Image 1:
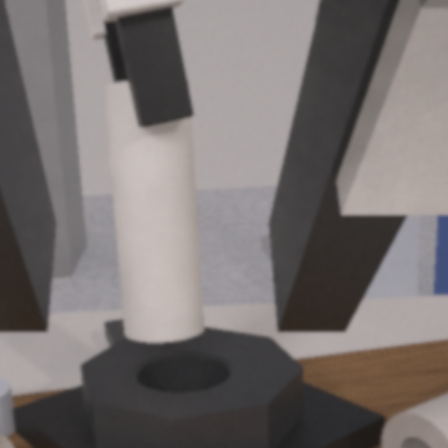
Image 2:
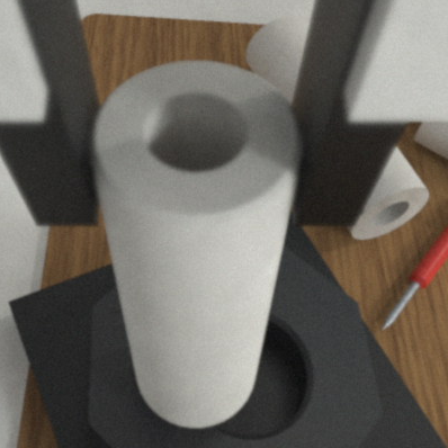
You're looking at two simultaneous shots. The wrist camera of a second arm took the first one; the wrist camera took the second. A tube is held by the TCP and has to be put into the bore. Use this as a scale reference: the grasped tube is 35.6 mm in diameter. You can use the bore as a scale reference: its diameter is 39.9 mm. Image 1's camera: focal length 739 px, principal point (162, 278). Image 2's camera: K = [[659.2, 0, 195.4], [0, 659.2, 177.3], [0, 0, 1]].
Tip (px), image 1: (164, 330)
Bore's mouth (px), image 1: (183, 370)
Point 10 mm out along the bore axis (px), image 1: (182, 349)
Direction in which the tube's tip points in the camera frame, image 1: [0.07, 0.98, 0.20]
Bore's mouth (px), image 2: (246, 369)
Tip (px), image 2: (195, 366)
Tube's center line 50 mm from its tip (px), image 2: (195, 289)
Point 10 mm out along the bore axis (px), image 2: (251, 357)
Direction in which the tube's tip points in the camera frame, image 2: [0.00, 0.59, 0.80]
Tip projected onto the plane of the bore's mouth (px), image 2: (192, 380)
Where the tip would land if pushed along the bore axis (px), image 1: (166, 356)
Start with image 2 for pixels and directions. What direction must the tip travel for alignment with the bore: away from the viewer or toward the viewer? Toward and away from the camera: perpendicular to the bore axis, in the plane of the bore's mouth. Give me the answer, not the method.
Away
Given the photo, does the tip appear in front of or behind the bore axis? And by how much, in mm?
In front, 9.8 mm
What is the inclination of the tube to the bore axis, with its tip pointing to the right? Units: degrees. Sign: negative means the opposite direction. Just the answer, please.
4.8
